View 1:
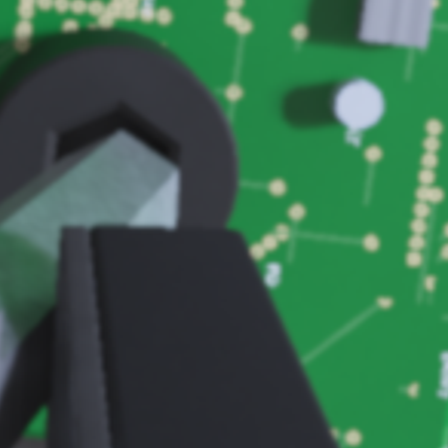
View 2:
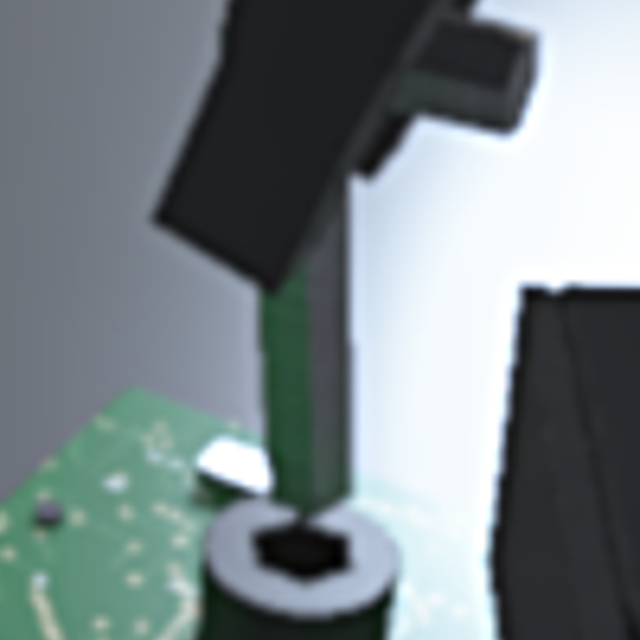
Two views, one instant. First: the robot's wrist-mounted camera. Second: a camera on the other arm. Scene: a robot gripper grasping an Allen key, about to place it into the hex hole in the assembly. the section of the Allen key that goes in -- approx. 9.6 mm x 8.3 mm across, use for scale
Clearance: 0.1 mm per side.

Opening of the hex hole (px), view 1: (110, 174)
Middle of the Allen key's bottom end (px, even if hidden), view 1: (119, 196)
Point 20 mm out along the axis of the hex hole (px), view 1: (135, 235)
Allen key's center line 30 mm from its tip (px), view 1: (26, 286)
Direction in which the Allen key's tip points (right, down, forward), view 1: [0.23, -0.08, 0.97]
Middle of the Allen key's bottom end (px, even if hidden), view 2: (309, 486)
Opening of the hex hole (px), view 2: (302, 550)
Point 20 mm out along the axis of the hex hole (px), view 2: (322, 381)
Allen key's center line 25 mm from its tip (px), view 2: (303, 303)
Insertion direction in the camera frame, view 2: [-0.09, 0.90, 0.43]
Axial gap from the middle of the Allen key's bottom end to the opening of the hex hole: 8 mm
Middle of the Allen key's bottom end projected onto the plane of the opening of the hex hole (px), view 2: (301, 550)
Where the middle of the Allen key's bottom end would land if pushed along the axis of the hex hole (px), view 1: (110, 174)

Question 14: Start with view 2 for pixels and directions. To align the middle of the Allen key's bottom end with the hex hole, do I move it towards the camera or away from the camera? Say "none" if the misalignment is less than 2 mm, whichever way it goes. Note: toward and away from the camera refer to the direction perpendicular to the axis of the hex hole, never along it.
none

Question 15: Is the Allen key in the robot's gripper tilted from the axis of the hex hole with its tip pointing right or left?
Right

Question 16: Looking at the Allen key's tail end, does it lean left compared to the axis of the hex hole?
Yes

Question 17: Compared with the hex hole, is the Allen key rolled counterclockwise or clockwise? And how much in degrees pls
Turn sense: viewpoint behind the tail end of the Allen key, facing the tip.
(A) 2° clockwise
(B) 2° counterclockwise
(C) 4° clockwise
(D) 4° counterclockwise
D

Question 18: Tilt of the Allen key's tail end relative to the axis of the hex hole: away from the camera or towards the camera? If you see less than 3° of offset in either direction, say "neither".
Towards

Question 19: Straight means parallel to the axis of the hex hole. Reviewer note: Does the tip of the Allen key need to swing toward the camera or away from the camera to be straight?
The tip needs to swing 14° toward the camera.
